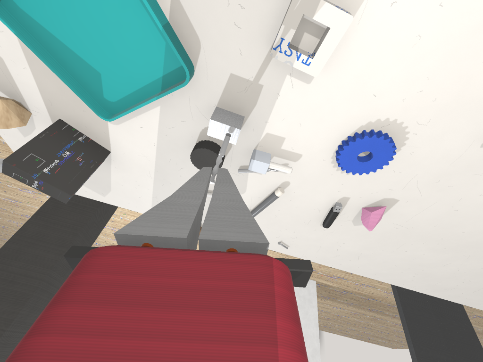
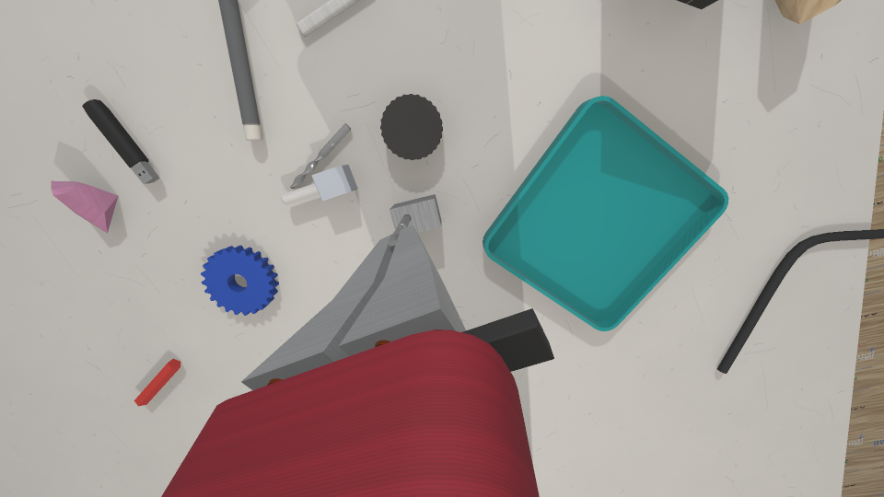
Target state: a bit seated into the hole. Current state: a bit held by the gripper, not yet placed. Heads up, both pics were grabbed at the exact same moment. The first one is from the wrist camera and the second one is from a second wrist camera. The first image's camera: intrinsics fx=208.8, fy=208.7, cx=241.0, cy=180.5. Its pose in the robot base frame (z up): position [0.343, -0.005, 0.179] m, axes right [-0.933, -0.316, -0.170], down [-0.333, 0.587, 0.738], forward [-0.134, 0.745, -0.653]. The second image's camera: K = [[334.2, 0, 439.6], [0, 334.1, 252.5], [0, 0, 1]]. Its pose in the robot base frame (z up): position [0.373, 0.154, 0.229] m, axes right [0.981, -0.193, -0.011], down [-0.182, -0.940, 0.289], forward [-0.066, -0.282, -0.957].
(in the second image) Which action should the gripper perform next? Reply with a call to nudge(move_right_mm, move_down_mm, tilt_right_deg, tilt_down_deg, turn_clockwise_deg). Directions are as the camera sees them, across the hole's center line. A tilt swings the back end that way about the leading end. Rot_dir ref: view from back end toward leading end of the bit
nudge(0.0, 0.1, 0, 0, 0)
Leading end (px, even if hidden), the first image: [227, 137]
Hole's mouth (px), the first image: [228, 135]
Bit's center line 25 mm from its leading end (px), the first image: [221, 155]
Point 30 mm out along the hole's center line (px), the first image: [220, 156]
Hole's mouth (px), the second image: [407, 218]
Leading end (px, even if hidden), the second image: [406, 219]
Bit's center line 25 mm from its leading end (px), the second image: [401, 228]
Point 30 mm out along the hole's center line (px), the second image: [401, 228]
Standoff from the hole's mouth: 0.33 cm
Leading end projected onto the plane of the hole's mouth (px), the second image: [407, 218]
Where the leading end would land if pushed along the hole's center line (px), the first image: [228, 135]
